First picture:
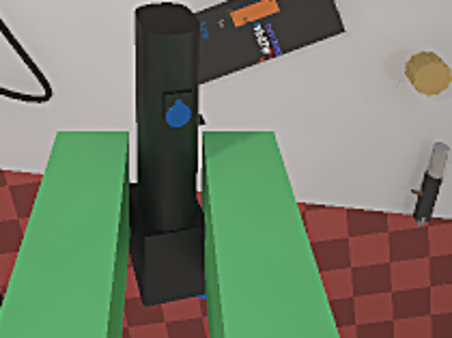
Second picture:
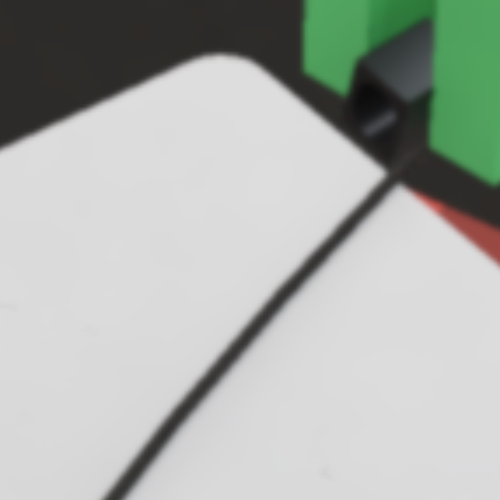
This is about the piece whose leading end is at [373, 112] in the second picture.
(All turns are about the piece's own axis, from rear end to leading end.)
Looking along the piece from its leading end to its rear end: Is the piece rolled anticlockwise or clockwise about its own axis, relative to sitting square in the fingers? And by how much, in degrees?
Clockwise, 14°

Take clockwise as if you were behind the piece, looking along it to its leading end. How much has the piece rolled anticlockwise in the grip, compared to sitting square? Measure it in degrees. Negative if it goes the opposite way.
14

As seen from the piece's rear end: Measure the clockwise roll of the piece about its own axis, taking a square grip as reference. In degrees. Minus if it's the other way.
-14

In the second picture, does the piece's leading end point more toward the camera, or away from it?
Toward
